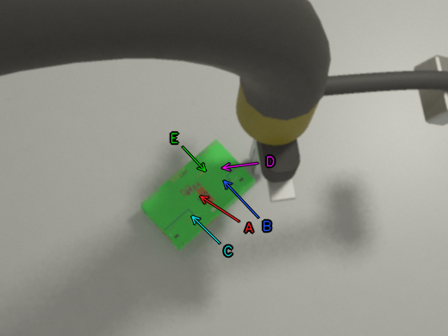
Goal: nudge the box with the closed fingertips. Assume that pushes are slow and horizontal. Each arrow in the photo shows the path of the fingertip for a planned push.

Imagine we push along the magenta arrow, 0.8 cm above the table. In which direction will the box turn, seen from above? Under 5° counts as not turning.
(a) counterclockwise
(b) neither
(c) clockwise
a
